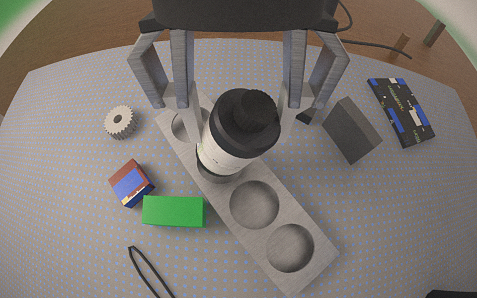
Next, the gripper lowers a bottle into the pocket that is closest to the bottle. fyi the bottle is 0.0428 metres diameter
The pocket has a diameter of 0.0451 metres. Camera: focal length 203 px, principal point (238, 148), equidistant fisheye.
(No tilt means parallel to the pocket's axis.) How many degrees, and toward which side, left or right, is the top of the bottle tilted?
18 degrees, right

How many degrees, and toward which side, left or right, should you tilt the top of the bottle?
18 degrees, left

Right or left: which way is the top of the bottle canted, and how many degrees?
Right, 18 degrees

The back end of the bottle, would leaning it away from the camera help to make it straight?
Yes

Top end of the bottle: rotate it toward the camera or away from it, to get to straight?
Away
